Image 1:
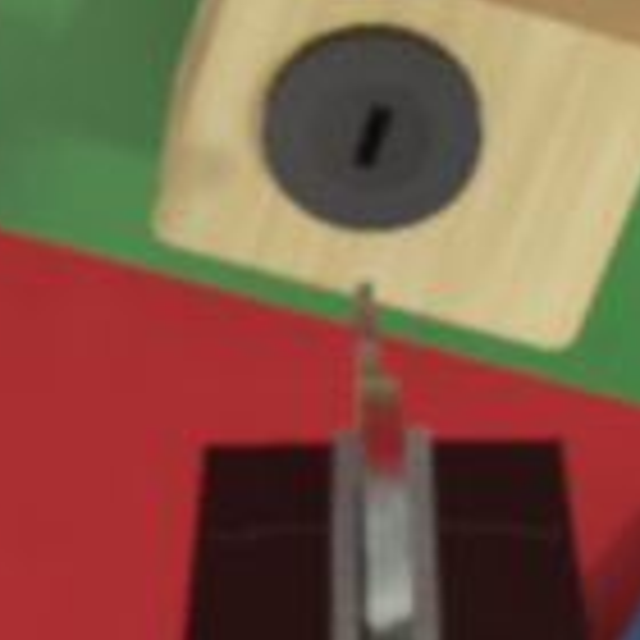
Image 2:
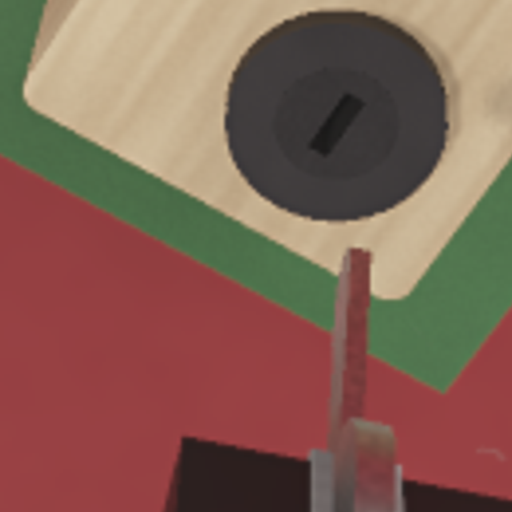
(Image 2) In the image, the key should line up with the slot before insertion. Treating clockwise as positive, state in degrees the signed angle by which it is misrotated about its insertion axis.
-19°
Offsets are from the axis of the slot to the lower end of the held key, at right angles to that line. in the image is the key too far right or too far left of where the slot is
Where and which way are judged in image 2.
too far right
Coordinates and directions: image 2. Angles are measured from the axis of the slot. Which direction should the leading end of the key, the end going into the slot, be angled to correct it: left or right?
left
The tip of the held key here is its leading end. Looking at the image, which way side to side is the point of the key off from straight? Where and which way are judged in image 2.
Right
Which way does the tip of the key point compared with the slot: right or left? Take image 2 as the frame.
Right
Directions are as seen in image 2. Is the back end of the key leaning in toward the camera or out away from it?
away
